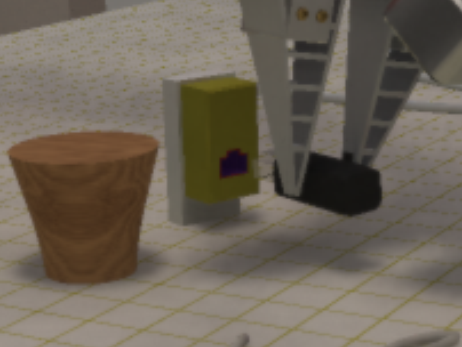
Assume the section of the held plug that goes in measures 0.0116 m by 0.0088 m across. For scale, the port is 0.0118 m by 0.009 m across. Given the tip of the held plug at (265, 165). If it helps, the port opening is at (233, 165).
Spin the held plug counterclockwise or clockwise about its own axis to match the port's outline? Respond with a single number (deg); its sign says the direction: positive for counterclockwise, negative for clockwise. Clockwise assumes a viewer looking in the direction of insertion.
-2

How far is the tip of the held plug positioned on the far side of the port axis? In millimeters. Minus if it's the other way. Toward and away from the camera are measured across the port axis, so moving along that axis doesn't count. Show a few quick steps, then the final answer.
Tip at (265, 165), port at (233, 165)
Gap along the axis ≈ 20.3 mm
Pushed straight in, it lands at (233, 156)
Its miss has a component of 3.3 px towards the camera
Scale that way ≈ 2.14 px/mm
Offset = 3.3 / 2.14 = 1.5 mm
Answer: -1.5

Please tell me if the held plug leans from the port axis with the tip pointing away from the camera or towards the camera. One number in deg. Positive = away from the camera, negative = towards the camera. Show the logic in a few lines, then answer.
If it were straight, the held plug would be seen about 38° from end-on
It's seen about 38° from end-on
Its back end leans 38 - 38 = 0°
Answer: 0

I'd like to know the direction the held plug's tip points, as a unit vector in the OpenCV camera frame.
[-0.53, -0.22, 0.82]

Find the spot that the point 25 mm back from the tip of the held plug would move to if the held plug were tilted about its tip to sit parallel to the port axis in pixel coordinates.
(309, 177)
